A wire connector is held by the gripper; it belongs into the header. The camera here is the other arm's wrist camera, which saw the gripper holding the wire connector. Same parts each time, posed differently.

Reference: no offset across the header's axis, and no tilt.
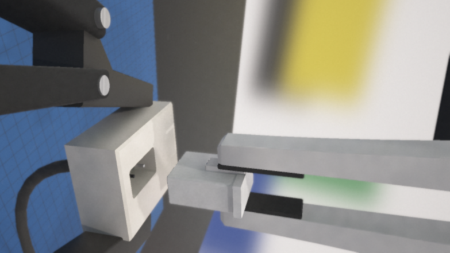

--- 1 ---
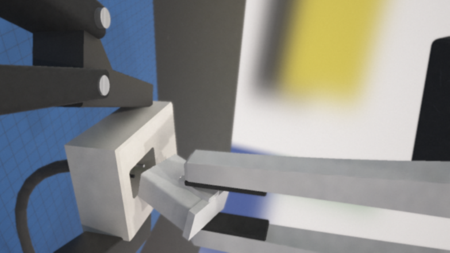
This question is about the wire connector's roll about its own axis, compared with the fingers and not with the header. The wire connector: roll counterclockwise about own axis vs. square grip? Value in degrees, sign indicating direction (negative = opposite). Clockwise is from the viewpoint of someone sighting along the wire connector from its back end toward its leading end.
-3
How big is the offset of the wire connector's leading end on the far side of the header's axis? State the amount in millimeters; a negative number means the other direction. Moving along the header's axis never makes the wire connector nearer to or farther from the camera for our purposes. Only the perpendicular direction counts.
2
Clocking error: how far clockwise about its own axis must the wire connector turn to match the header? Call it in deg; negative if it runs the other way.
0
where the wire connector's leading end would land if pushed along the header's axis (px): (146, 172)
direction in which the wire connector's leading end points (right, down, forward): [-0.77, -0.42, 0.47]
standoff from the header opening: 3 mm
